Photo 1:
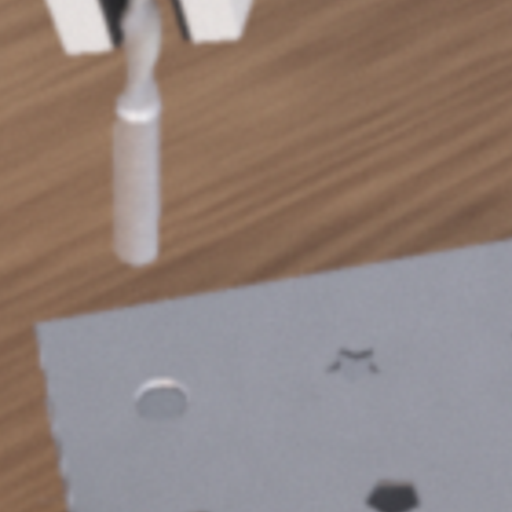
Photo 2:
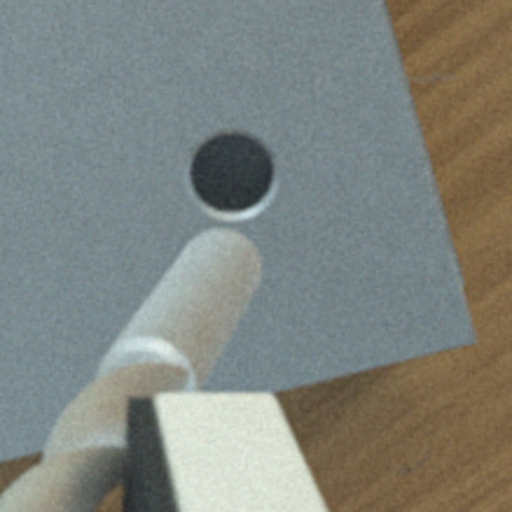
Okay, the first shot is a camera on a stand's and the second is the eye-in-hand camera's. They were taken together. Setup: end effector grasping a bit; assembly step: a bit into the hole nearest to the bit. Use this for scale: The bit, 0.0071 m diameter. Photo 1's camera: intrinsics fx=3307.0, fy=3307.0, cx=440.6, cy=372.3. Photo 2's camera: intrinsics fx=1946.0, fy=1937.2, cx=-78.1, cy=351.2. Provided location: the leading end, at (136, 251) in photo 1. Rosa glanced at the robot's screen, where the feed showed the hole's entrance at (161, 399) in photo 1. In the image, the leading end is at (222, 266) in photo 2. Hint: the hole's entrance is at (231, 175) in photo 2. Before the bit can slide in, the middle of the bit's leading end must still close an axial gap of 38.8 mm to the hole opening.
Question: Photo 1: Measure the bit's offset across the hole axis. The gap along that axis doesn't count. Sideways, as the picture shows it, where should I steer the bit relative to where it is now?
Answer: Further right

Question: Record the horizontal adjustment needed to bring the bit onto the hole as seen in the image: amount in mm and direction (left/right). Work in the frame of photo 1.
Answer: 1.1 mm right

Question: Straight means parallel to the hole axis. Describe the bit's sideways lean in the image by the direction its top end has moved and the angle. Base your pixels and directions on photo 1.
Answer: Right, 5°

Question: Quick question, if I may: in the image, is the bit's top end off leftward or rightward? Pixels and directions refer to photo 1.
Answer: It is off 5° rightward.

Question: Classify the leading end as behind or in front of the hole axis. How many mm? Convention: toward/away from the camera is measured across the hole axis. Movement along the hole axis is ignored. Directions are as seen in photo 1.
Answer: In front, 2.4 mm

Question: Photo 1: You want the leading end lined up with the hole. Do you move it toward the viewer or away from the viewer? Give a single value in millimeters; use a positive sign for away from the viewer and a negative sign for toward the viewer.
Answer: 2.4

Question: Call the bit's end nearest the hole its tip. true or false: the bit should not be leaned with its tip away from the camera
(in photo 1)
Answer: true

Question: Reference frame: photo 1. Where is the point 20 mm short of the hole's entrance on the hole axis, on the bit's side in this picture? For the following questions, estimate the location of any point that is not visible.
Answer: (151, 320)

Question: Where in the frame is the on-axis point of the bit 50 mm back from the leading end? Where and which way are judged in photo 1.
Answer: (138, 42)

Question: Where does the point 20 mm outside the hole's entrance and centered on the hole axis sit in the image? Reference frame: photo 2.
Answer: (224, 231)

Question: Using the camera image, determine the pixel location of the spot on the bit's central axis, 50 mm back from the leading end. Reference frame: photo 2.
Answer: (103, 450)

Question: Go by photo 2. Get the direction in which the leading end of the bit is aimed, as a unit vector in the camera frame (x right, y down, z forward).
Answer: [0.29, -0.28, 0.92]

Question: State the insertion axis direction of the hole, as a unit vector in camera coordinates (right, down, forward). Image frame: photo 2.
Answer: [0.18, -0.35, 0.92]

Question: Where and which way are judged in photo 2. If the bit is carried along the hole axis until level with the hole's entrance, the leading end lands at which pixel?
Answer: (237, 152)

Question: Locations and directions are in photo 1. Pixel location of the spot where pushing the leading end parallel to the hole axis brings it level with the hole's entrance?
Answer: (156, 410)

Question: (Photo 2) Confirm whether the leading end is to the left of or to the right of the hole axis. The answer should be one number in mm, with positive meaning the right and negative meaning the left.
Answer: 0.3
